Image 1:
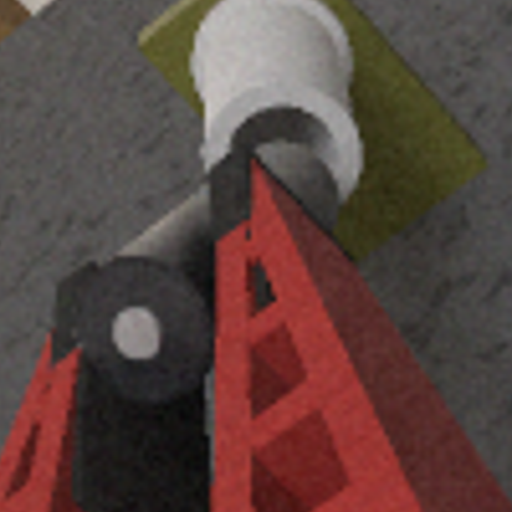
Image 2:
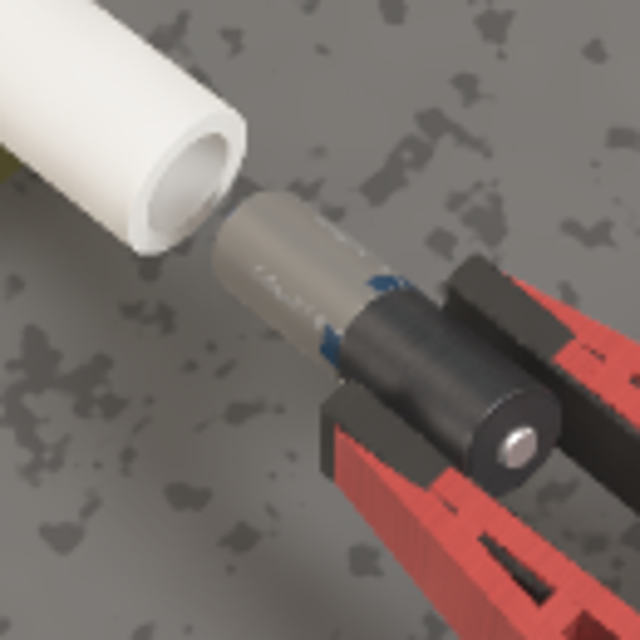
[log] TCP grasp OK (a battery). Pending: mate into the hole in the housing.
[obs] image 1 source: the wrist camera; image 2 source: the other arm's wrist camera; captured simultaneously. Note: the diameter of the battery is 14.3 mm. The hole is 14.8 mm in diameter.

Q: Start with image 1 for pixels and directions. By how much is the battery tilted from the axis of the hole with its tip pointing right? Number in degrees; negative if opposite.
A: 17
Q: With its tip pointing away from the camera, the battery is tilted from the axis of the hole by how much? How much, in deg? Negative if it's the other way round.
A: 12
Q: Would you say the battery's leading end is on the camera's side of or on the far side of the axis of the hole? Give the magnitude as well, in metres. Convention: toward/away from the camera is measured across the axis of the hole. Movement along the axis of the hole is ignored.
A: 0.0000 m
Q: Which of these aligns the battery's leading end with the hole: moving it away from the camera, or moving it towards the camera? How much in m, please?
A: 0.0000 m
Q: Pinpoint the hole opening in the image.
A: (282, 156)
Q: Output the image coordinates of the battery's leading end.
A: (285, 196)
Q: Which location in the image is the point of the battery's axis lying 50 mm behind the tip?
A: (141, 331)
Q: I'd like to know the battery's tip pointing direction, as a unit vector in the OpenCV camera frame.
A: [0.37, -0.07, 0.93]
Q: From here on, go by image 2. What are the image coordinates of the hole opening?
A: (188, 183)
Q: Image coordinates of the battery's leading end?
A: (259, 240)
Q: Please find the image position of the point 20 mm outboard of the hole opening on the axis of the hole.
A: (306, 276)
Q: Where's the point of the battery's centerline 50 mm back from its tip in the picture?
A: (514, 444)
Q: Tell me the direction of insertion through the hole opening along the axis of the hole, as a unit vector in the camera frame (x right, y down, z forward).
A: [-0.75, -0.61, 0.26]
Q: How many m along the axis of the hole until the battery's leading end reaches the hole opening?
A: 0.0122 m
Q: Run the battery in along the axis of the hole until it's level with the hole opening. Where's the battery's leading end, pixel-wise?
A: (187, 184)
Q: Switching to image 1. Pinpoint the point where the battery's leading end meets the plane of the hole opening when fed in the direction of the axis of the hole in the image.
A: (281, 157)
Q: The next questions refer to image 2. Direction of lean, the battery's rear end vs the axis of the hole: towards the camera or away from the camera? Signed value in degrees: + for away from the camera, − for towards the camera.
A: -21
